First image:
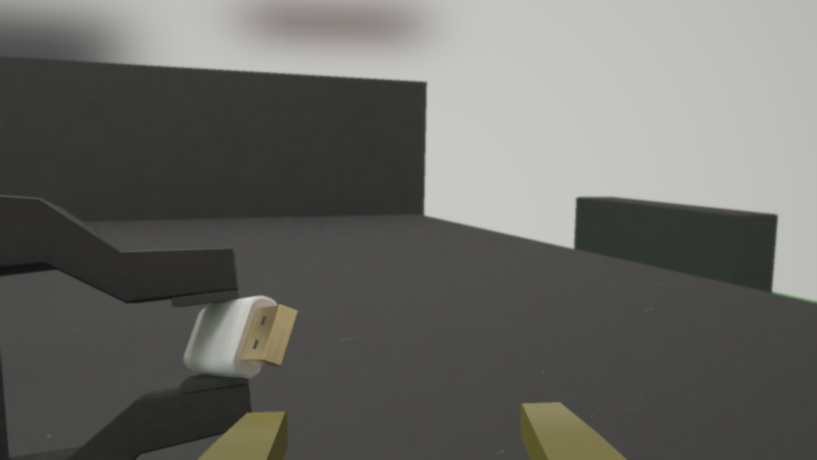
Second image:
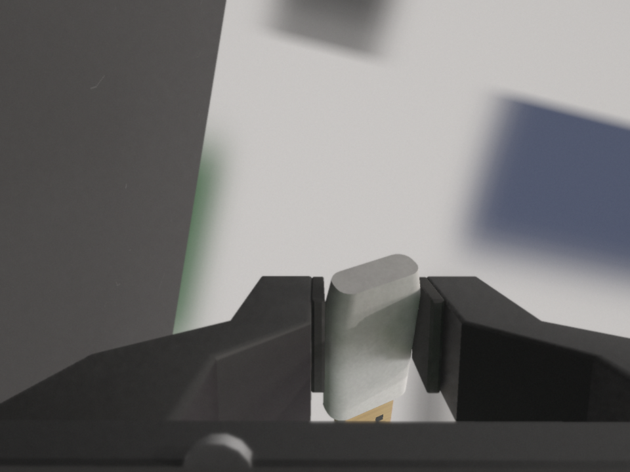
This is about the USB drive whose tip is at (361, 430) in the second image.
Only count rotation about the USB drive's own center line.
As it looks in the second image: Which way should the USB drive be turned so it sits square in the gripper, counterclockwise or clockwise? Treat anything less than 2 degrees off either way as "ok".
clockwise

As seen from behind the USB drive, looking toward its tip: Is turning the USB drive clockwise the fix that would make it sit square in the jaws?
yes

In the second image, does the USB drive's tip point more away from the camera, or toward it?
away

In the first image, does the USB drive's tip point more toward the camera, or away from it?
toward

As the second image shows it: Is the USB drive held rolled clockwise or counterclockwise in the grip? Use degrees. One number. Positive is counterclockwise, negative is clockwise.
+26

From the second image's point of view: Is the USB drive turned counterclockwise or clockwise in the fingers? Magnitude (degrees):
counterclockwise, 26 degrees
